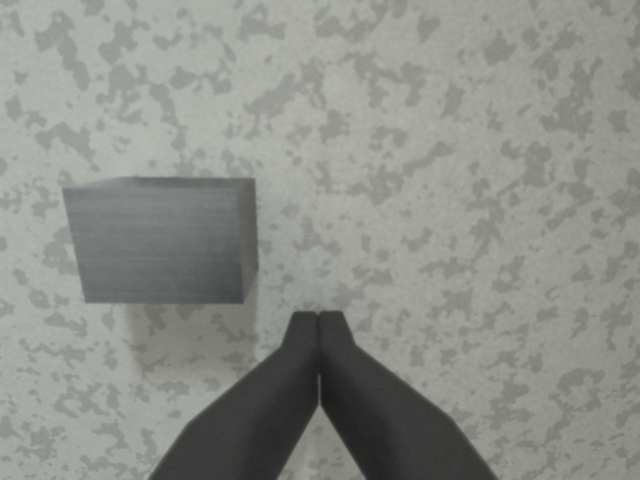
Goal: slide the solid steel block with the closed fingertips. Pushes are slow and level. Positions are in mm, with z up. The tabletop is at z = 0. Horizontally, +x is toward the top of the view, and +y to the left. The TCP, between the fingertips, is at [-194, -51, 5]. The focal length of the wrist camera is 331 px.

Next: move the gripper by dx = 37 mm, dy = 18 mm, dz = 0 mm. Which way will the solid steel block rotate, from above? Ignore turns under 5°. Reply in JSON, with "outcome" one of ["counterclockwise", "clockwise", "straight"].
{"outcome": "counterclockwise"}

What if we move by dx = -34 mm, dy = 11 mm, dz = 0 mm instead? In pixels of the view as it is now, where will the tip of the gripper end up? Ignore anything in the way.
[286, 430]
